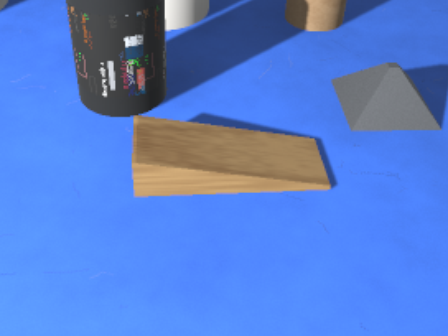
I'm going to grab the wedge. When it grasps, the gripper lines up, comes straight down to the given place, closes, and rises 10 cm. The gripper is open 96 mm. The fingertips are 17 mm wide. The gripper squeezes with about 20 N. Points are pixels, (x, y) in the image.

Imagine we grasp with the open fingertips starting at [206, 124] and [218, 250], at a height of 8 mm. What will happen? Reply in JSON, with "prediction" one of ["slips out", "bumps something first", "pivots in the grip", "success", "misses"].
{"prediction": "success"}
